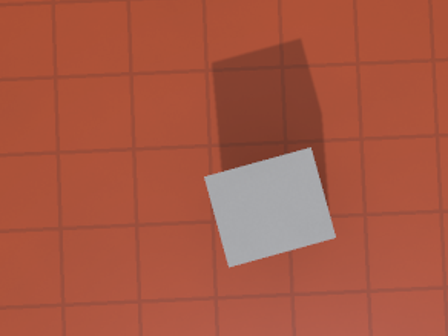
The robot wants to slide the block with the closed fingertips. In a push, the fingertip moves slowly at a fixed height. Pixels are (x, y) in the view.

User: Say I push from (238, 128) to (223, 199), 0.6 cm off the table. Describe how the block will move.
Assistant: It slides, and turns counterclockwise by about 30° (seen from above).
